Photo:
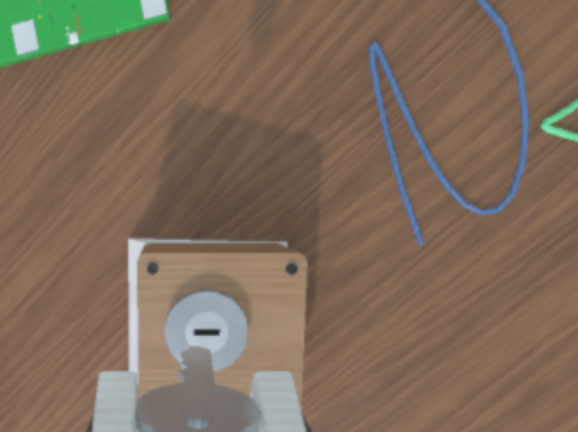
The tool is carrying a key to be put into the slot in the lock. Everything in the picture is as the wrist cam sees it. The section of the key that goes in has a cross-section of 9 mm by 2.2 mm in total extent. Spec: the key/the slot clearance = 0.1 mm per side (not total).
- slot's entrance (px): x=206, y=332
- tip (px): x=194, y=349
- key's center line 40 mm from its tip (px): x=196, y=411
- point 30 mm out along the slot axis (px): x=214, y=362
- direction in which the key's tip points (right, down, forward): [0.05, -0.14, 0.99]
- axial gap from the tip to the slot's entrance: 29.4 mm
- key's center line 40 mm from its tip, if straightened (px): x=203, y=411
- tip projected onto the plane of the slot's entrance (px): x=189, y=322
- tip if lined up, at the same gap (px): x=214, y=361
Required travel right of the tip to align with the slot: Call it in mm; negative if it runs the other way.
5.0
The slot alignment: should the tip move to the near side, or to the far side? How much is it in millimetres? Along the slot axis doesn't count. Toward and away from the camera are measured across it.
far side, 4.8 mm
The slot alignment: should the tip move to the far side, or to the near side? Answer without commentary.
far side
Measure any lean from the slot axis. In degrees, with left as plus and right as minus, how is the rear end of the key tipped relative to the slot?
+2°
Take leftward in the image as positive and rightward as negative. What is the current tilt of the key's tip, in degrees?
-2°
